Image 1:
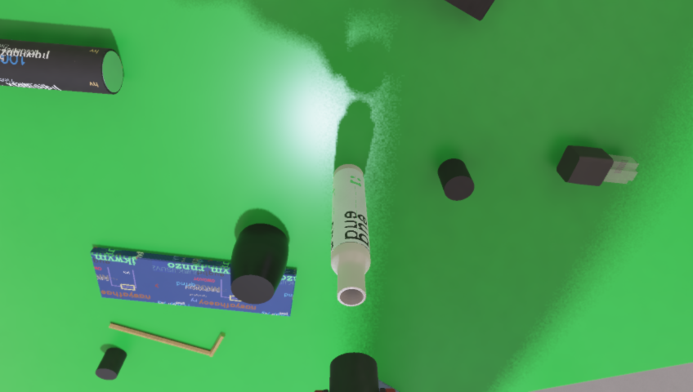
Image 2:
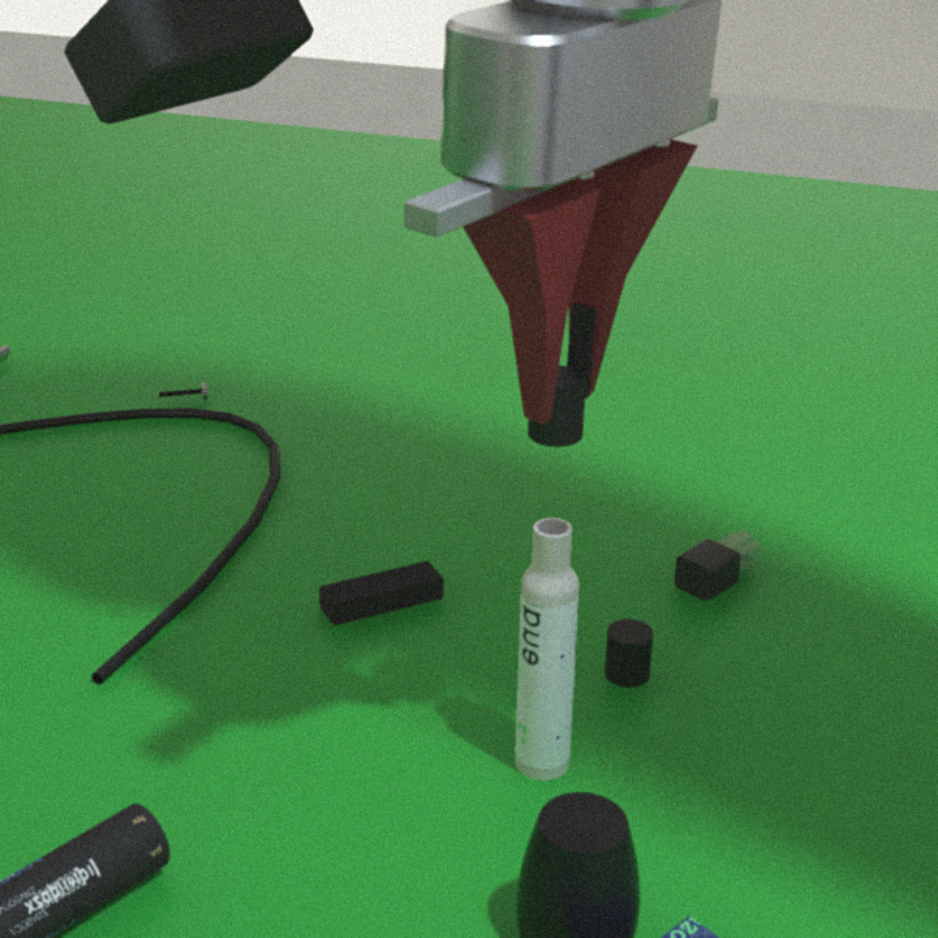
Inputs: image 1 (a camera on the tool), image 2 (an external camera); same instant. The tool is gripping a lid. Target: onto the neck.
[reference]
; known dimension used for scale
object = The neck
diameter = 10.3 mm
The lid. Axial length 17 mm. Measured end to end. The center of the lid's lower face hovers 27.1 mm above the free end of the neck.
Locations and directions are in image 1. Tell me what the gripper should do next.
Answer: It's lined up and straight, so slide it straight on.
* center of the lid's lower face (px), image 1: (353,365)
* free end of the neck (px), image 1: (351,297)
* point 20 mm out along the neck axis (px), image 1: (353,346)
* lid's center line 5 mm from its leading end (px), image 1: (353,381)
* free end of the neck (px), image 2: (552,527)
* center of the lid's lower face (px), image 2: (555,435)
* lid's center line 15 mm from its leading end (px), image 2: (557,381)
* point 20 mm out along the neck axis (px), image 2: (555,460)
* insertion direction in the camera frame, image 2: [-0.01, 0.89, 0.46]
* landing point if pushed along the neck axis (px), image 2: (551,526)
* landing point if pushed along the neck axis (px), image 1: (351,296)
